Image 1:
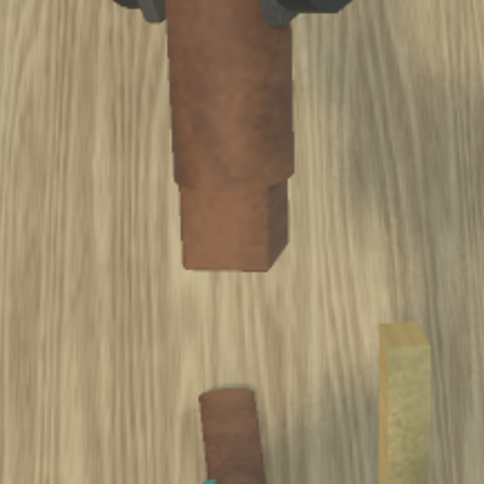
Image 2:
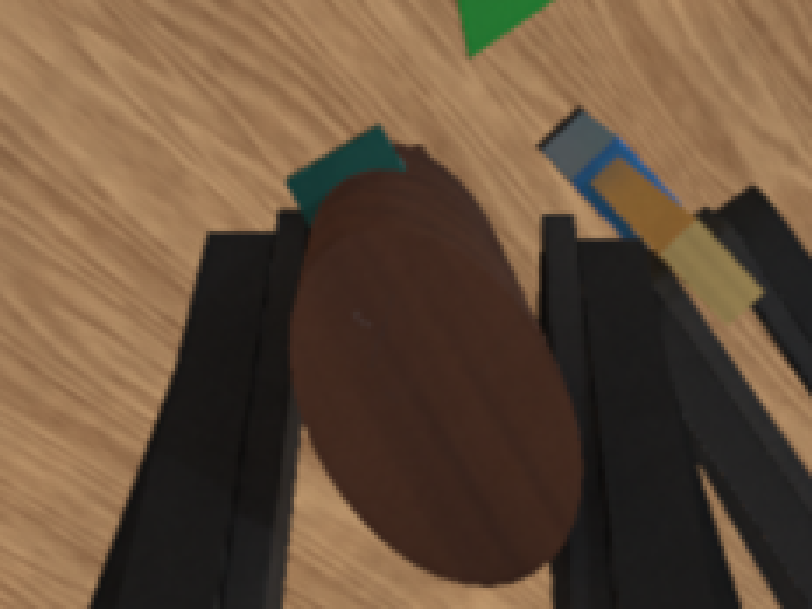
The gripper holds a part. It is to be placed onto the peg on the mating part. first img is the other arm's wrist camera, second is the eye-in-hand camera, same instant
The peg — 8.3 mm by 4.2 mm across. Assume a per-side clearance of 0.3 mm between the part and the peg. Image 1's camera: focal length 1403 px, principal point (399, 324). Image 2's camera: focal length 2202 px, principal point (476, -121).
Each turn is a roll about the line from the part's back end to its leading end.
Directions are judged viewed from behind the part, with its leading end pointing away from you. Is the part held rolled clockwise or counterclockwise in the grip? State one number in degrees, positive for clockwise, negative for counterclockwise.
-31
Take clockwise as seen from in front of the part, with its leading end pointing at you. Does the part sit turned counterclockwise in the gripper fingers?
no
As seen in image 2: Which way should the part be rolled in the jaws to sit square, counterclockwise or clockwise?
clockwise
